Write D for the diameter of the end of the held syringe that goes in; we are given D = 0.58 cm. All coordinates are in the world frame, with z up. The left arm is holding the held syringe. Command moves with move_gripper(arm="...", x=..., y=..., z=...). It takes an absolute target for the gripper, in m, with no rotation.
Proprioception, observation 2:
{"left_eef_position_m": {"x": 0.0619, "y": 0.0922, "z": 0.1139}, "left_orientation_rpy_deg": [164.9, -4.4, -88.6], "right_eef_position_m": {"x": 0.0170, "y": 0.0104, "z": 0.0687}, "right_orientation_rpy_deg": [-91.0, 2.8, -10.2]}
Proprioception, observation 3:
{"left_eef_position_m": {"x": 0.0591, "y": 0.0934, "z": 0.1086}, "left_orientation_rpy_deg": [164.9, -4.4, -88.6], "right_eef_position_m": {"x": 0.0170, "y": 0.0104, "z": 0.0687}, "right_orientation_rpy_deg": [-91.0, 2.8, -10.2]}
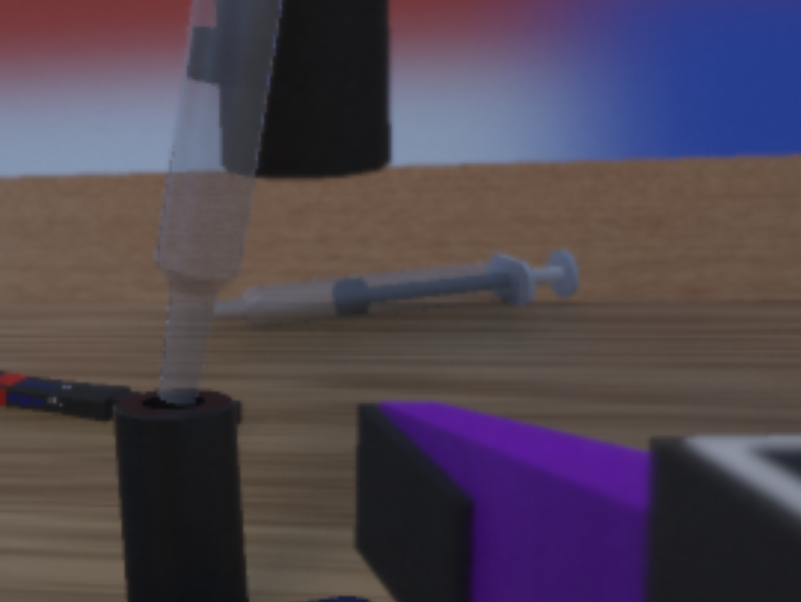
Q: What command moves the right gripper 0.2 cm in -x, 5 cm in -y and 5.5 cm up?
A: move_gripper(arm="right", x=0.0150, y=-0.0396, z=0.1237)

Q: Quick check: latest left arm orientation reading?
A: [164.9, -4.4, -88.6]
